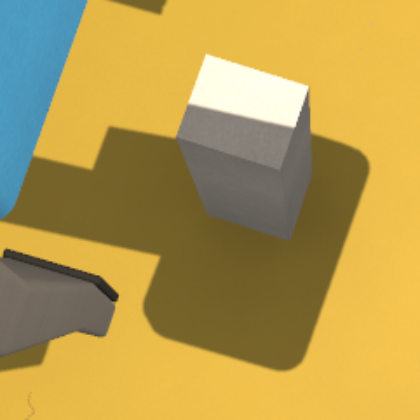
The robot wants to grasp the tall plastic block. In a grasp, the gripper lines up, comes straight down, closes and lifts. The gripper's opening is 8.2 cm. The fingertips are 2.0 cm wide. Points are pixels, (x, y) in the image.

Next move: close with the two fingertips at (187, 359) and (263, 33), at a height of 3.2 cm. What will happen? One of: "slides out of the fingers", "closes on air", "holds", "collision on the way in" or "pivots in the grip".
holds
